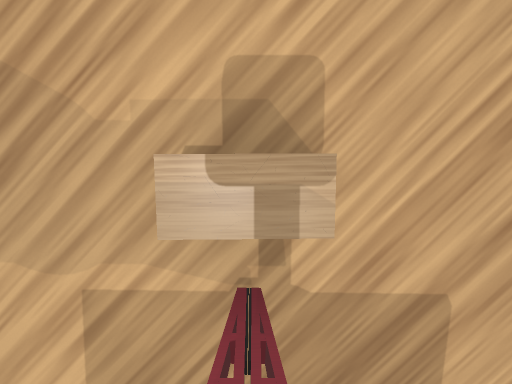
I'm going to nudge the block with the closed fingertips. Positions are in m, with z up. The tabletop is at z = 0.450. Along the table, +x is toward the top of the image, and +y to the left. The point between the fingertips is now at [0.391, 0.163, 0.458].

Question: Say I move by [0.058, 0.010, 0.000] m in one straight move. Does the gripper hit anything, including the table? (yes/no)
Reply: yes
